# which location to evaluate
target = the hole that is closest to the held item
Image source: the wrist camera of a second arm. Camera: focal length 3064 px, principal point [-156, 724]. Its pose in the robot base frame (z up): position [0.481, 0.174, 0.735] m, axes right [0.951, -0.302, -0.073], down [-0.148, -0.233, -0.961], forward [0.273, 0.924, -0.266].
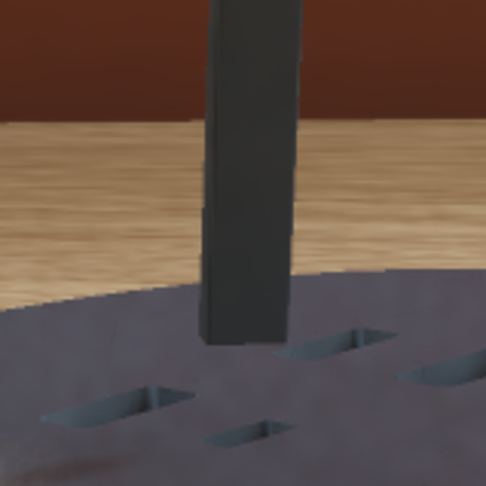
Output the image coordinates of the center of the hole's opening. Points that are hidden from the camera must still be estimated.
[247, 433]
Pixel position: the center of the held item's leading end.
[242, 337]
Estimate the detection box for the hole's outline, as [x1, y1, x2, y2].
[194, 419, 301, 448]
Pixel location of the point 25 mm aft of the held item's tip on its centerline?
[254, 39]
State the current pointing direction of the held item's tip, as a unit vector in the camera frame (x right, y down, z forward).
[0.01, 0.93, 0.37]
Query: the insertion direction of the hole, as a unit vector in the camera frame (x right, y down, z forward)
[0.16, 0.94, 0.31]
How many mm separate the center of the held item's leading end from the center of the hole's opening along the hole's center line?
8.2 mm
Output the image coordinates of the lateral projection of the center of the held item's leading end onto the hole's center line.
[236, 339]
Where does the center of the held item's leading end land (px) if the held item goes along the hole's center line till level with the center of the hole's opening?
[254, 431]
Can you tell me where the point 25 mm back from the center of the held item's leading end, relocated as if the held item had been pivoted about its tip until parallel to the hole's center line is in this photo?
[206, 41]
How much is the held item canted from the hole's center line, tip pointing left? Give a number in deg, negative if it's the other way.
9
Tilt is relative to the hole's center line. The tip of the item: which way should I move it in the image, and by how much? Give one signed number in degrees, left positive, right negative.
-9°
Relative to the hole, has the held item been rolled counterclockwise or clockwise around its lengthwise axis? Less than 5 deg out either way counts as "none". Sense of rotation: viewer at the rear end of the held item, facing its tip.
Clockwise
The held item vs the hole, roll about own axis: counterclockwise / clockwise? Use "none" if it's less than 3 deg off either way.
Clockwise
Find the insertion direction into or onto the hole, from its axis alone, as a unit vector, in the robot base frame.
[0.10, 0.02, -1.00]
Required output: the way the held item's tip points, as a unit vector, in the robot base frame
[-0.03, 0.12, -0.99]
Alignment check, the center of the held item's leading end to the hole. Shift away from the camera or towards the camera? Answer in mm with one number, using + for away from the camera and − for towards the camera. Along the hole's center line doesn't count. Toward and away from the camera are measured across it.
-0.4
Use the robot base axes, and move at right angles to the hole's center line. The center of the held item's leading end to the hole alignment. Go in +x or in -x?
-x
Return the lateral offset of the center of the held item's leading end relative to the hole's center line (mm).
0.7 mm
